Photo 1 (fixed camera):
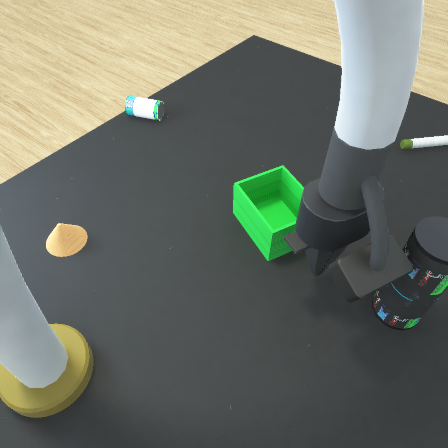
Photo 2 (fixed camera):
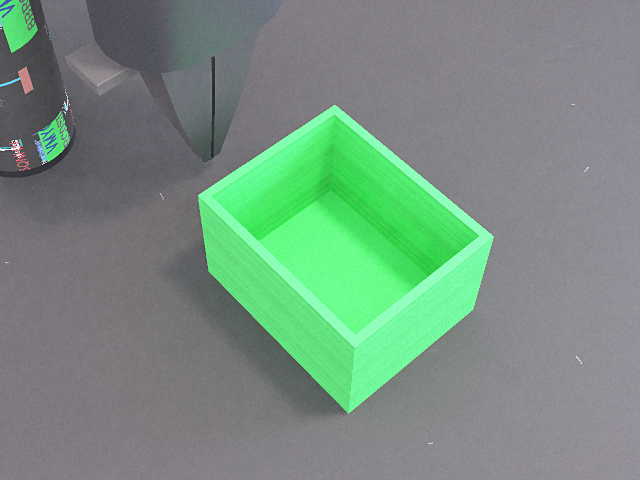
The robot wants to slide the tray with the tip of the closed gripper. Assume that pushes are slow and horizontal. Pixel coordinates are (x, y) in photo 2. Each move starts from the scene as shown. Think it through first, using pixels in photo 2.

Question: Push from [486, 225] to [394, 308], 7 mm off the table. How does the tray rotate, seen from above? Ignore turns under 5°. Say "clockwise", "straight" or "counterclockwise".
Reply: Center of mass: [341, 261]
Looking along the push, its line passes 27 mm left of the center of mass.
Pushing on the left turns it clockwise.
Answer: clockwise

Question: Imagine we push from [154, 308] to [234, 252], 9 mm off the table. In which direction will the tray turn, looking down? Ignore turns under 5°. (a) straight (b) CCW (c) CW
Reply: Center of mass: [341, 261]
Looking along the push, its line passes 43 mm left of the center of mass.
Pushing on the left turns it clockwise.
Answer: c

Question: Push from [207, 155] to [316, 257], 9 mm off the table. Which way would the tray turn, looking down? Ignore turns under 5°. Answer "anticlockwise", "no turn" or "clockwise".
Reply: Center of mass: [341, 261]
The line of the push goes through the center of mass.
That leaves almost no lever to turn it.
Answer: no turn

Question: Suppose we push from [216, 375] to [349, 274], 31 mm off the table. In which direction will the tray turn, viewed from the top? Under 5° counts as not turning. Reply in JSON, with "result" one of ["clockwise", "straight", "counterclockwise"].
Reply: Center of mass: [341, 261]
Looking along the push, its line passes 10 mm right of the center of mass.
Pushing on the right turns it counterclockwise.
Answer: {"result": "counterclockwise"}

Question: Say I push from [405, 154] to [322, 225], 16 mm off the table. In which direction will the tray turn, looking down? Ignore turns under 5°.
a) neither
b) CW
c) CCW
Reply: Center of mass: [341, 261]
Looking along the push, its line passes 23 mm right of the center of mass.
Pushing on the right turns it counterclockwise.
Answer: c
